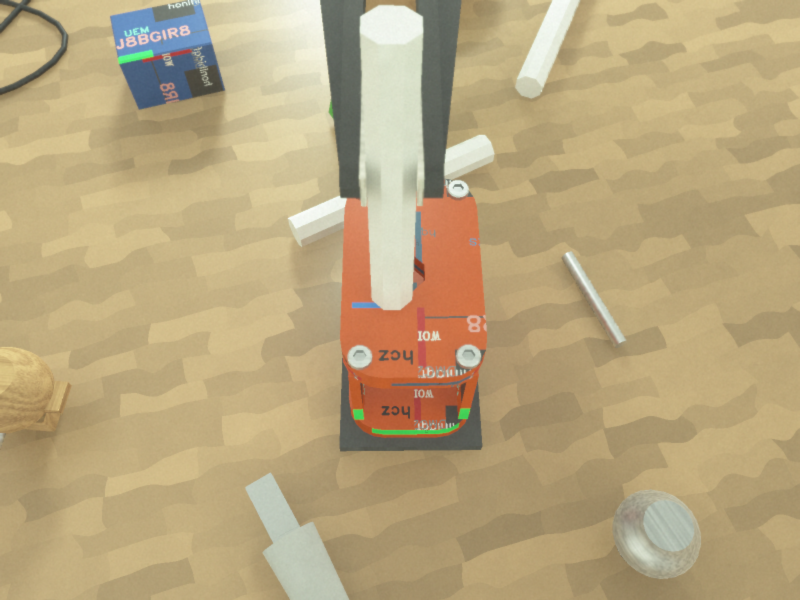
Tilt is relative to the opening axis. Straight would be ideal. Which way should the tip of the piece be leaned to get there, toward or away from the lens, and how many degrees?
Away from the lens, 5°
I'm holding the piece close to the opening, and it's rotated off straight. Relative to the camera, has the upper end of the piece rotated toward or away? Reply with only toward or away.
away
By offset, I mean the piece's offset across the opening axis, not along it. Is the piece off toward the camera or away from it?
toward
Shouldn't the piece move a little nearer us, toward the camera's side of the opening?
No
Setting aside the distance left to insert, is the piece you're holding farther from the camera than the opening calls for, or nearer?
Nearer
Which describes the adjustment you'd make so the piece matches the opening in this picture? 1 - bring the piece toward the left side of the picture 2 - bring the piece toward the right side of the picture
2
